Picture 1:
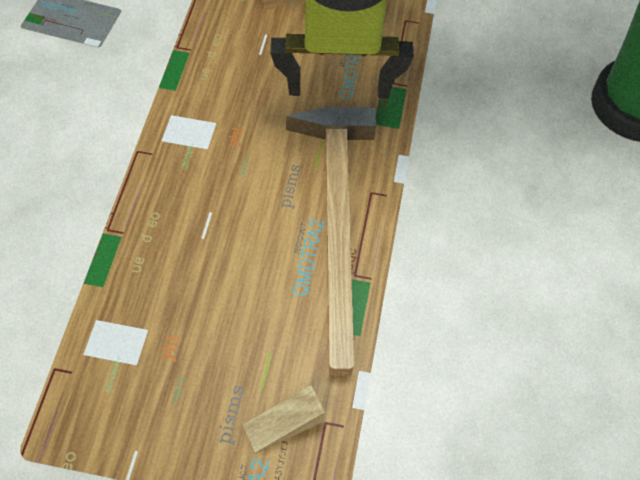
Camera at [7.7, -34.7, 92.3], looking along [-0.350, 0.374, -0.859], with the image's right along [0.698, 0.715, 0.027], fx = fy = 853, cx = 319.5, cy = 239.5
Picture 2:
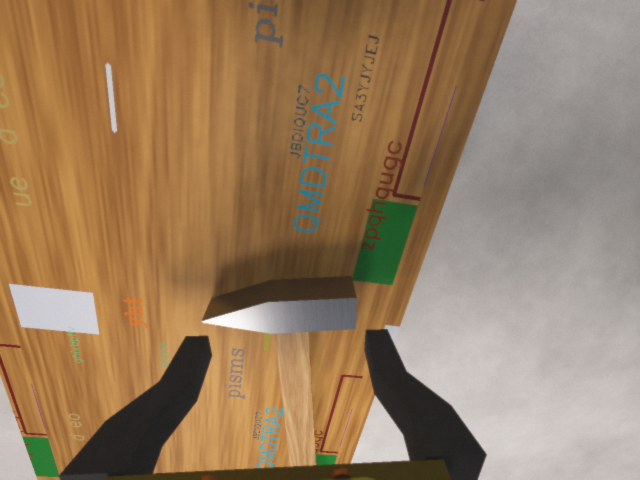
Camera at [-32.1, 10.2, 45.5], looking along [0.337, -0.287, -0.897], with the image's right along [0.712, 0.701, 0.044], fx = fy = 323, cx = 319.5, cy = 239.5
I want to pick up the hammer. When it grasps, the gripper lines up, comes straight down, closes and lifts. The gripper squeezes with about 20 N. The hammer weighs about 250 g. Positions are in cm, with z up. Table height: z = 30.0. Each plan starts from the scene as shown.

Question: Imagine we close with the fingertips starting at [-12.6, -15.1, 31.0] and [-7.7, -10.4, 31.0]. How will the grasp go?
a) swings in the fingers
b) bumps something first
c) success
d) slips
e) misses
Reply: a

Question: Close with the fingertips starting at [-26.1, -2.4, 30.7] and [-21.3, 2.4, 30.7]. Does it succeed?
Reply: Yes

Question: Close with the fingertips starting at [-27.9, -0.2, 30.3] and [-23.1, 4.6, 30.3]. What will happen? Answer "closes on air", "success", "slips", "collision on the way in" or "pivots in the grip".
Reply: collision on the way in

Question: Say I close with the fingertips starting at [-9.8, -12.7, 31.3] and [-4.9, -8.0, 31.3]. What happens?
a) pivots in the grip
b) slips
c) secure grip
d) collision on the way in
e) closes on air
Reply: d

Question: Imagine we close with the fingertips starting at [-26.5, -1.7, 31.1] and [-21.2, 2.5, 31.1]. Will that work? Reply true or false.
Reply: true

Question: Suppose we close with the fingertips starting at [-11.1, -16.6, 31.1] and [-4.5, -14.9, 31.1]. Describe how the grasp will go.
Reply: A finger catches its edge, and pushes it aside.

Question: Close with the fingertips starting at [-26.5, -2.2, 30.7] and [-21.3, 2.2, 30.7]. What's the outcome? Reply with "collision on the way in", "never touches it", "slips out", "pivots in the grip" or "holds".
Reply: holds

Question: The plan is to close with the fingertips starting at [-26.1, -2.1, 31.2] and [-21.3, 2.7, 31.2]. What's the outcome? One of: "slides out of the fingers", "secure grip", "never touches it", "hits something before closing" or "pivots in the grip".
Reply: secure grip

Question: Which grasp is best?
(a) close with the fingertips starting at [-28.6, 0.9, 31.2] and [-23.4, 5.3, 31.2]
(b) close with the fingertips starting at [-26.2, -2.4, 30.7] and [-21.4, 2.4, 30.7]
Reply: (b)

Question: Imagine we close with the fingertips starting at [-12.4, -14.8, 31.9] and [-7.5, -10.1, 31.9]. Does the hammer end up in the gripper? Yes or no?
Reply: No
